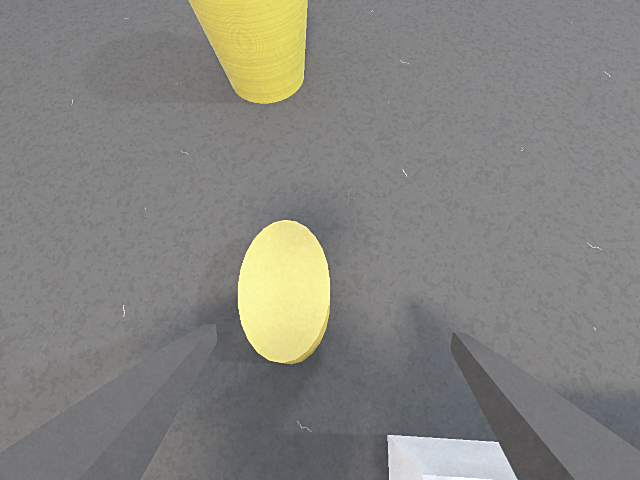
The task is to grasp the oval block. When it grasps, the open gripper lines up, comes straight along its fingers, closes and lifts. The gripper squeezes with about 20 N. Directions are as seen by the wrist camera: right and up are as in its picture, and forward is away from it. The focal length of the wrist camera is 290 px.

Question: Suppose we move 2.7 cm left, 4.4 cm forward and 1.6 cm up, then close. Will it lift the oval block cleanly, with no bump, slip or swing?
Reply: Yes.

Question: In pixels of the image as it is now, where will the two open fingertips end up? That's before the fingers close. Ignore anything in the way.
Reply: (195, 276) and (362, 280)

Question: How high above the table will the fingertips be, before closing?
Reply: 2.0 cm
